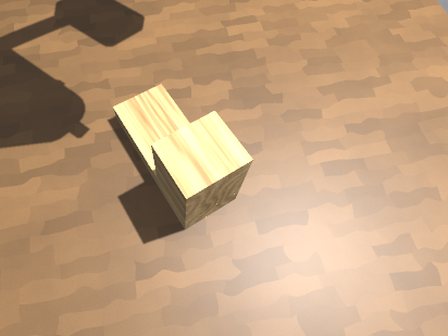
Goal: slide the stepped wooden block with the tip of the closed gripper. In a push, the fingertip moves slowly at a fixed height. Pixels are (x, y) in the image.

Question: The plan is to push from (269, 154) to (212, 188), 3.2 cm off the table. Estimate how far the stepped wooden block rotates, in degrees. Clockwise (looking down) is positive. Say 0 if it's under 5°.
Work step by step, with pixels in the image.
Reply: In the image, it goes mostly left.
The center of mass is at (184, 159). Projected to the push's height, it's at (184, 154).
The push's line passes below the center of mass.
Pushing left, below the center of mass, turns it clockwise.
Answer: 23
